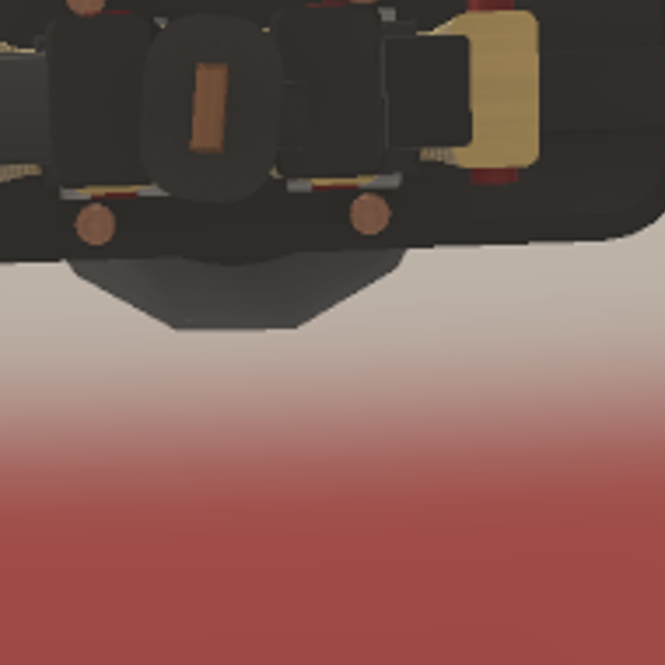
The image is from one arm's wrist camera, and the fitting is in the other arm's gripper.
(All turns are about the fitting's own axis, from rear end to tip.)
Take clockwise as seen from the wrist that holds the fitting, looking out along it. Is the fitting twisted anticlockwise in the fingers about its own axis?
Yes

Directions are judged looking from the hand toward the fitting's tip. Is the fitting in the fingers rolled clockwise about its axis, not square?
No

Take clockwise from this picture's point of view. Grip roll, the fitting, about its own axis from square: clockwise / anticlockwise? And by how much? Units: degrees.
Clockwise, 6 degrees
